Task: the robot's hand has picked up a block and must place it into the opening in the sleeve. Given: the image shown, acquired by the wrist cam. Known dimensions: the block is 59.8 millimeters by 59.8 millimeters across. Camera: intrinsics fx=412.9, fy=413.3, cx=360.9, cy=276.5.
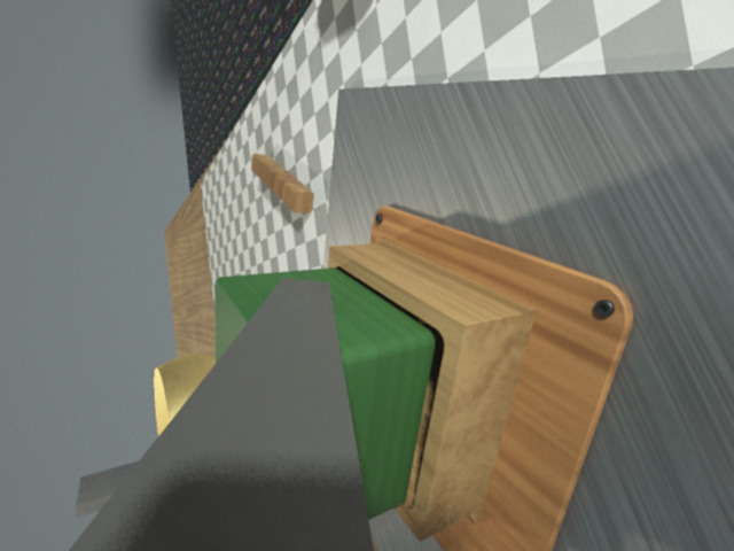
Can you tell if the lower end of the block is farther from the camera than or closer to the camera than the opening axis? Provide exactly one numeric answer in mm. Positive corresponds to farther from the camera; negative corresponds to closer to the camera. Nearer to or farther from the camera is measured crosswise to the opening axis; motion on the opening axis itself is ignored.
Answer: 1.1
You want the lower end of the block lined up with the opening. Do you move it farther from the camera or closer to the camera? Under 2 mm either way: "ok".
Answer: ok
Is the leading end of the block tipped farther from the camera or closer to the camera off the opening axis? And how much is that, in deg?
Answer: 0°
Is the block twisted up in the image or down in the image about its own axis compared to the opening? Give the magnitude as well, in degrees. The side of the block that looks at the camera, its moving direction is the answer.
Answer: 0°
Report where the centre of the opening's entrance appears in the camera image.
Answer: (369, 376)
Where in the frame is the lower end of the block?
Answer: (366, 374)
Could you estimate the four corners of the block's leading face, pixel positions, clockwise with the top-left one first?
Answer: (333, 268), (436, 336), (405, 502), (322, 398)
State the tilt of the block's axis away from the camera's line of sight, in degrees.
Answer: 60°
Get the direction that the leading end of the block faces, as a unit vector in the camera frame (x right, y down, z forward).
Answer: [0.85, -0.09, 0.53]
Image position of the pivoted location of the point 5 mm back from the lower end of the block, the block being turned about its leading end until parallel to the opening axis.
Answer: (353, 377)
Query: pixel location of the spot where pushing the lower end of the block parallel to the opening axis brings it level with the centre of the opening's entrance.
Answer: (366, 374)
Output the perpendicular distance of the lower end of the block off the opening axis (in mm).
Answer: 1.5 mm
